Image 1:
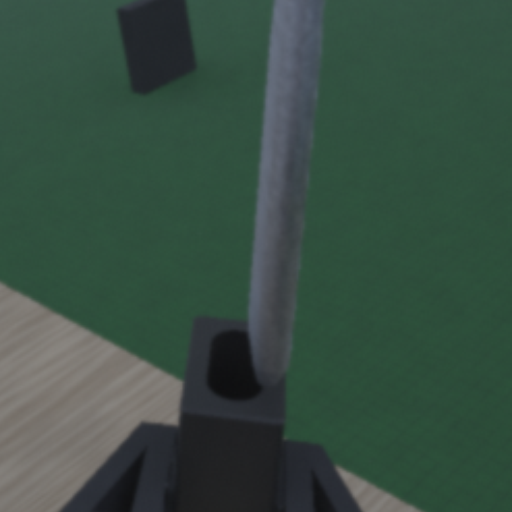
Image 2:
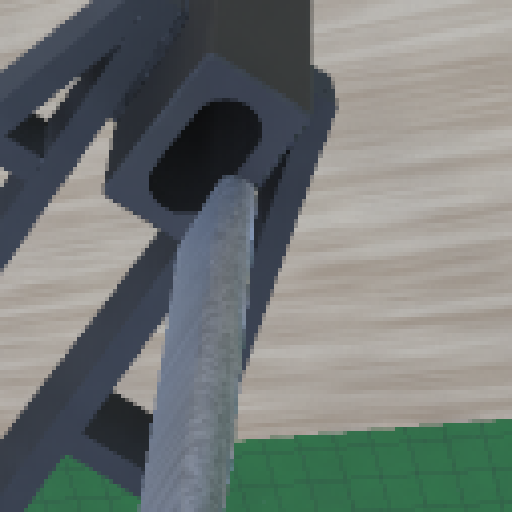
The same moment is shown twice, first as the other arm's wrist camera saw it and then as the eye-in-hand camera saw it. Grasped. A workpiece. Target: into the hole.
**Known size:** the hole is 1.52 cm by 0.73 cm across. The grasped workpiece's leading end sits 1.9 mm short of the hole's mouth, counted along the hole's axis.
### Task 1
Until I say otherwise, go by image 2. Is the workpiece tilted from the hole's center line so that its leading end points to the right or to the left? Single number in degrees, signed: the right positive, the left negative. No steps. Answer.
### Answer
1

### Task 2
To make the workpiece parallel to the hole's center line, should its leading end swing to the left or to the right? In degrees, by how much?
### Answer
left, 1°

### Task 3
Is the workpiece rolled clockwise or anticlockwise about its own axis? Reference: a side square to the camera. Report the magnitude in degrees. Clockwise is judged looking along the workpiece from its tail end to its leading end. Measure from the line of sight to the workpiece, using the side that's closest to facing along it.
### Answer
clockwise, 21°

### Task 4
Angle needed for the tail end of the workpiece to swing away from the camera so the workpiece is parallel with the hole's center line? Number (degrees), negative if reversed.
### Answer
-1

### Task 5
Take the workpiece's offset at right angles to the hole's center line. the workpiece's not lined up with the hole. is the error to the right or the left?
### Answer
to the right

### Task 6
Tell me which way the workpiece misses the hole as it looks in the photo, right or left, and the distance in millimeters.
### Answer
Right, 1.9 millimeters

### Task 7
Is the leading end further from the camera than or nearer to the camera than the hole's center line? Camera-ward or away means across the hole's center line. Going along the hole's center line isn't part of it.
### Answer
further

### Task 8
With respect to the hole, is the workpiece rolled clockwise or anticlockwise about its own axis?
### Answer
anticlockwise

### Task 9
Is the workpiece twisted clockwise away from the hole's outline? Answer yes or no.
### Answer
No
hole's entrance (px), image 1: (236, 363)
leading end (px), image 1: (265, 367)
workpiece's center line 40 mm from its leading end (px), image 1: (292, 73)
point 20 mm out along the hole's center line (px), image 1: (247, 229)
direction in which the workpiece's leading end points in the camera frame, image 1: [-0.01, 0.91, 0.41]
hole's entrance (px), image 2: (204, 157)
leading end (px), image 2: (219, 203)
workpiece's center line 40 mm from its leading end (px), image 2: (188, 459)
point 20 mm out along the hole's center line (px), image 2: (193, 265)
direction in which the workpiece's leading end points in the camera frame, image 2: [0.18, -0.45, 0.87]
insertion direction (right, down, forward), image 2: [0.17, -0.44, 0.88]
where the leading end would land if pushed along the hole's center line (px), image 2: (220, 193)
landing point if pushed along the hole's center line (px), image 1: (264, 379)
